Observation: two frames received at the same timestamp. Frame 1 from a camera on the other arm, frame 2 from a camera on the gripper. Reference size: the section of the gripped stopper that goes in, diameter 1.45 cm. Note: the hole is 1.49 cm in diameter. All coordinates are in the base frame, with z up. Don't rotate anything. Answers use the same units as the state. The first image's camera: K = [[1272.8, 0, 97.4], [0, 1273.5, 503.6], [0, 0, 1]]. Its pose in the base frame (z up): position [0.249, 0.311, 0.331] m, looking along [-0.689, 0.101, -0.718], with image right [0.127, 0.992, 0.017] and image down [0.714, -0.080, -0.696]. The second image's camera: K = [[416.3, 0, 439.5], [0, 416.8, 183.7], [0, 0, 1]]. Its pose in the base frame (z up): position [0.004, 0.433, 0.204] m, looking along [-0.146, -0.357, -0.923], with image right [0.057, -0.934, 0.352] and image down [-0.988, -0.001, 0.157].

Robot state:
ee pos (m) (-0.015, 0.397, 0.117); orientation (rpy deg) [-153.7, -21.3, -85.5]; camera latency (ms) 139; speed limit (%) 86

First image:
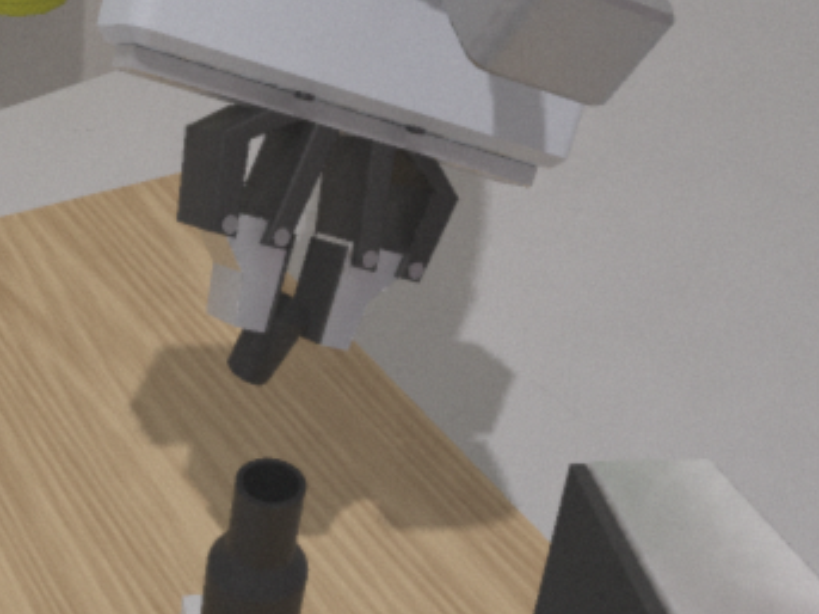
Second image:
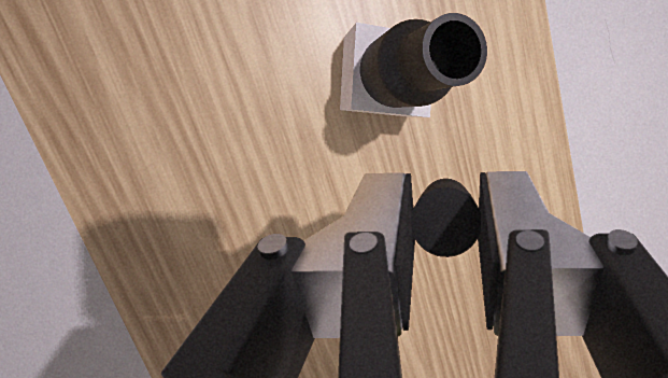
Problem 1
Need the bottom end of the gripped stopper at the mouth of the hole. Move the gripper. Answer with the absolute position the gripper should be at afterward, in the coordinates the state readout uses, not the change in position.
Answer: (0.025, 0.395, 0.112)
